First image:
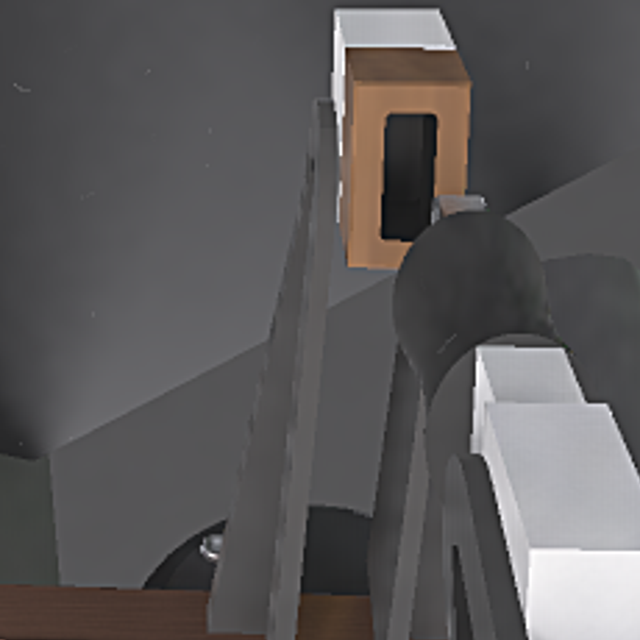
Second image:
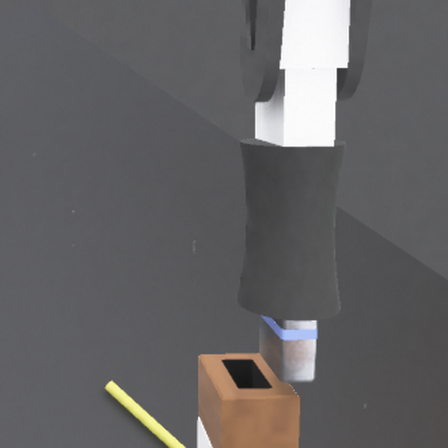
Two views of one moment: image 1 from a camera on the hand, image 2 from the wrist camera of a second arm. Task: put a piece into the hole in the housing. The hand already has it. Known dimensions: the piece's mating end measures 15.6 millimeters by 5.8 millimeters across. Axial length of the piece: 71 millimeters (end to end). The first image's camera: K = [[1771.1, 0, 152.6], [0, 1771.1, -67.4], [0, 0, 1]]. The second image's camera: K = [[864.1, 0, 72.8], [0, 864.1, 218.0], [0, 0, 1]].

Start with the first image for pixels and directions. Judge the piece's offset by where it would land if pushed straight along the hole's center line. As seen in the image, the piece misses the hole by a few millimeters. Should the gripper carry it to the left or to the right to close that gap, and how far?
To the left, 2 mm
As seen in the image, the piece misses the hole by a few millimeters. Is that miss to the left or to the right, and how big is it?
To the right, 2 mm
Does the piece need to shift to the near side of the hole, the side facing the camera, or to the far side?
near
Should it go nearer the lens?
Yes
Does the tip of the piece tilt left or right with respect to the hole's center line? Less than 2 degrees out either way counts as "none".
none
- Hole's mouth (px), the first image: [408, 177]
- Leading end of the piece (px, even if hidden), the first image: [454, 256]
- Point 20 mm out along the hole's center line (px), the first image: [432, 254]
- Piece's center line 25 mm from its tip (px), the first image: [490, 366]
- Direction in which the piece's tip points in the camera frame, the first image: [0.02, -0.26, 0.96]
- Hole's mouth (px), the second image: [245, 373]
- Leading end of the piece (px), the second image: [285, 367]
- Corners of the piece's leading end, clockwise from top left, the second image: [259, 353], [289, 353], [314, 382], [281, 382]
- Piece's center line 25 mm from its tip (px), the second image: [289, 222]
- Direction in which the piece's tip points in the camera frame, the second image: [0.01, 0.99, 0.16]
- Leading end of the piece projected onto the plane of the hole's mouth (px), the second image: [285, 388]
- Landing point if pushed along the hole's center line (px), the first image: [449, 241]
